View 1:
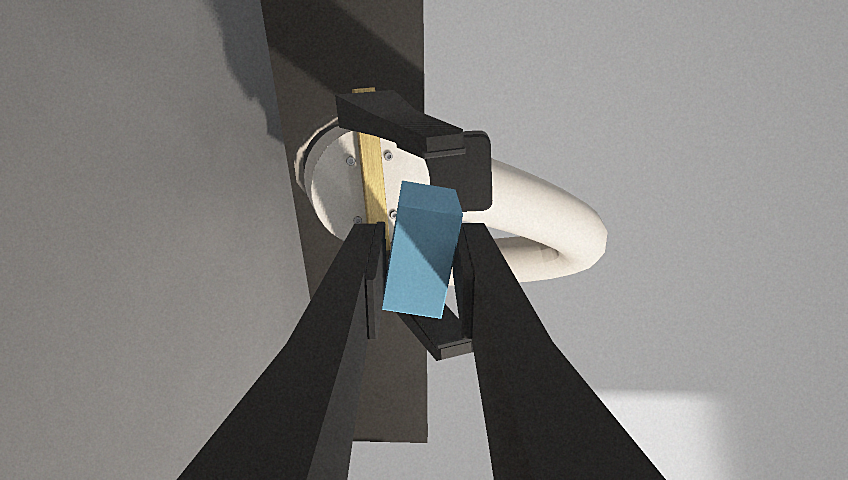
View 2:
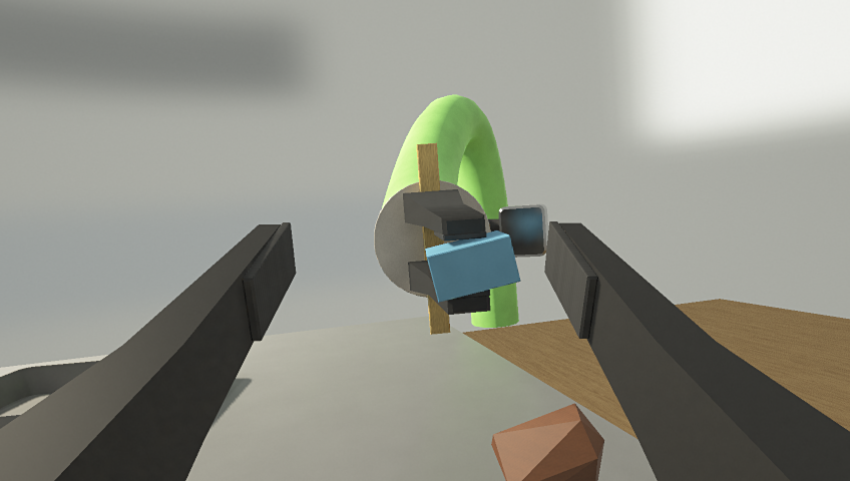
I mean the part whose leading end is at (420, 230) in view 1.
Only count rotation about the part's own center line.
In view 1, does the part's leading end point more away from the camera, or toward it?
Away

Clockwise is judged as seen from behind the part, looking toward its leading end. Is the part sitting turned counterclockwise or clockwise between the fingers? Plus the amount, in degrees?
Clockwise, 10°
